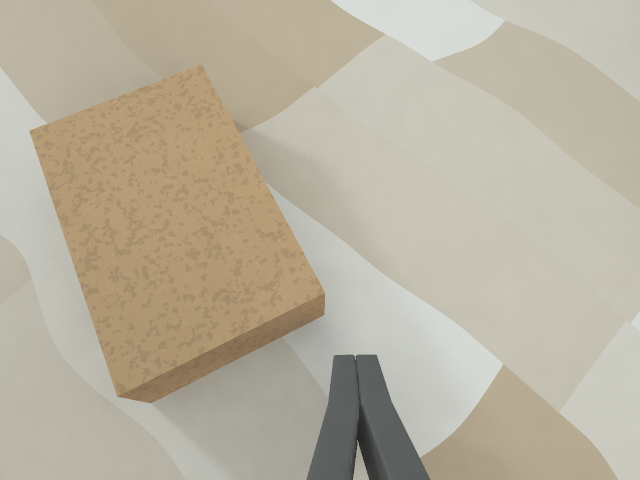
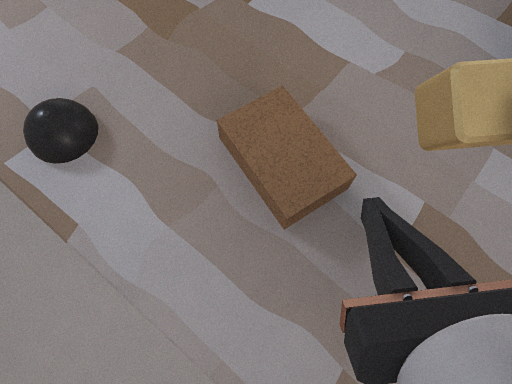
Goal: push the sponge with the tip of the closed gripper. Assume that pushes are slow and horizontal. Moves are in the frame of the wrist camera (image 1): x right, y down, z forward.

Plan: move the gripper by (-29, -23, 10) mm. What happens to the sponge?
It slides along with almost no turn.
